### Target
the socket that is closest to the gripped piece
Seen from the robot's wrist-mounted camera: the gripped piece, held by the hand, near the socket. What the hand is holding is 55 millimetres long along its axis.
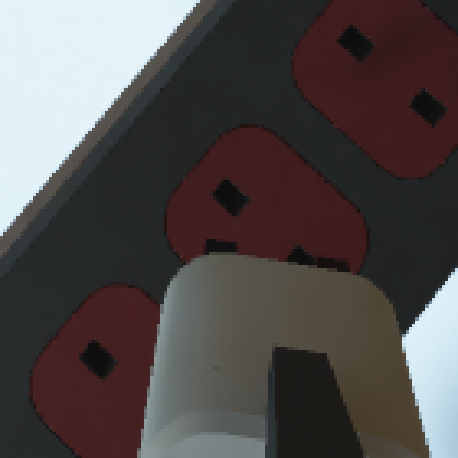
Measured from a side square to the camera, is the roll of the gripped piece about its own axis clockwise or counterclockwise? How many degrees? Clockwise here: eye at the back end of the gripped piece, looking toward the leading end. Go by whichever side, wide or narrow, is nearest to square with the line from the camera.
12° clockwise

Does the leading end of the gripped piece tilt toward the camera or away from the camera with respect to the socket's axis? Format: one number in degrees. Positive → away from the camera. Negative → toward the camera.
-8

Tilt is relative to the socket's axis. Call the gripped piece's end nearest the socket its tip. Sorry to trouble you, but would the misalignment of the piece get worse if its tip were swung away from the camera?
No

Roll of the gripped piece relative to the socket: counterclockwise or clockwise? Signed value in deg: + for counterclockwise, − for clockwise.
+32

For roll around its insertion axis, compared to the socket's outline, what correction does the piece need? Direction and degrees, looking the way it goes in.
Clockwise 32°

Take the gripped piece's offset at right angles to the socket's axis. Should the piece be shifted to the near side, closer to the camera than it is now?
No

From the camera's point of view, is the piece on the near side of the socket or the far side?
The near side.

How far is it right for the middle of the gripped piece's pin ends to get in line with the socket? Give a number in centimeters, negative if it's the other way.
-0.1

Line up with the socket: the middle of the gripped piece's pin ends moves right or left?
left
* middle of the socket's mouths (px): (266, 231)
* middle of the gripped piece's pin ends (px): (275, 258)
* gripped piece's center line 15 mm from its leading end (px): (277, 310)
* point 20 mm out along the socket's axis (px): (269, 276)
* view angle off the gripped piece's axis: 32°
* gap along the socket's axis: 2.7 cm
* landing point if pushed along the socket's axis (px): (270, 200)
